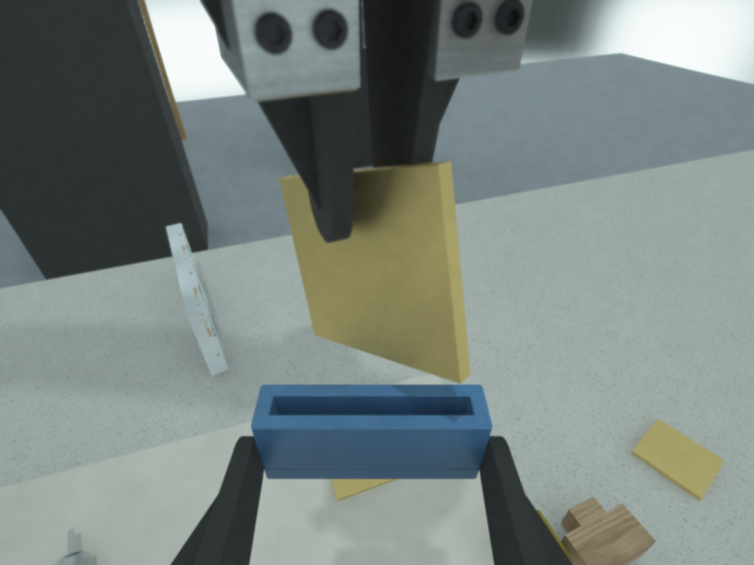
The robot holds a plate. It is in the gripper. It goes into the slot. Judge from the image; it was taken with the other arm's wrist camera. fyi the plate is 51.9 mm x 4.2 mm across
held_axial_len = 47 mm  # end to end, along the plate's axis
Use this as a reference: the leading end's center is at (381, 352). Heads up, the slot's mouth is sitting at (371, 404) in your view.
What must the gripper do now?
Swing the plate's tail end 9 degrees right and 19 degrees towards the camera, pivoting on its leading end. Turn it 42 degrees counterclockwise, as seen from its tail end. Shift the plate 2.4 mm left and 8.4 mm towards the camera. Then push it straight in.
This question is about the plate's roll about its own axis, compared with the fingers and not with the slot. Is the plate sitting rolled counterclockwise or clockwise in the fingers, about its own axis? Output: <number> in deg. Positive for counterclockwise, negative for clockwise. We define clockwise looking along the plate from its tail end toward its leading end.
+25
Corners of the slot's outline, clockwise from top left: (273, 395), (470, 395), (474, 414), (269, 414)
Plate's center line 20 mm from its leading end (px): (369, 282)
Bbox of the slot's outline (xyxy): [269, 395, 474, 414]
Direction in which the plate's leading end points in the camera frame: [0.16, 0.93, 0.33]
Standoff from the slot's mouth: 11.2 mm
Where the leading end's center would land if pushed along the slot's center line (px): (380, 379)
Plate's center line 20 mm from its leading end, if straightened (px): (382, 294)
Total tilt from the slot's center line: 21 degrees
